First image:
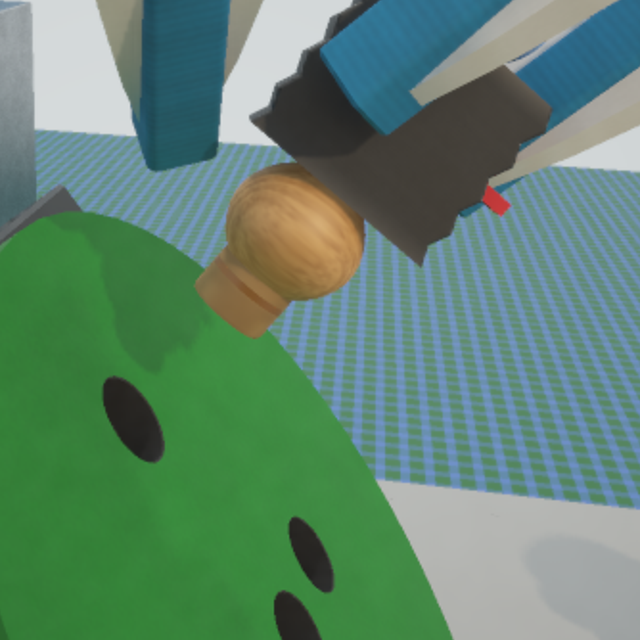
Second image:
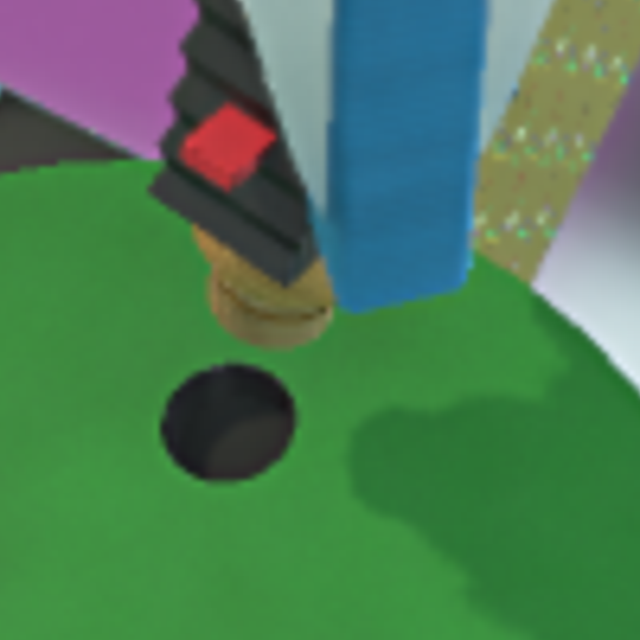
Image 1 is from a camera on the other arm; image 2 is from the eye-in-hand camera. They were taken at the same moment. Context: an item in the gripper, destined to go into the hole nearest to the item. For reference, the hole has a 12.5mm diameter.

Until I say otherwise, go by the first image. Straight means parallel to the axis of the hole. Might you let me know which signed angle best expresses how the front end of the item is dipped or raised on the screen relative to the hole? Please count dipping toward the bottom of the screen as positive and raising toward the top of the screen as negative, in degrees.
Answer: +17°
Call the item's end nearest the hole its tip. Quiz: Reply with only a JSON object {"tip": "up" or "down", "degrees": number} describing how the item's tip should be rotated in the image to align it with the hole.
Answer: {"tip": "up", "degrees": 17}
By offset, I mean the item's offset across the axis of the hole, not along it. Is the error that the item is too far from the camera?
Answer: Yes
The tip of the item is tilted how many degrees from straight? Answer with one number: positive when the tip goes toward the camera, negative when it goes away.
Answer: +8°
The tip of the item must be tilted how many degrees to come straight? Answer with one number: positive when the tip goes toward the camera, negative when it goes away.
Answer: -8°
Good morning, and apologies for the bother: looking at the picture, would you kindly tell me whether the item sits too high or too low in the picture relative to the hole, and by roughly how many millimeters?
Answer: Too high, by 6 mm
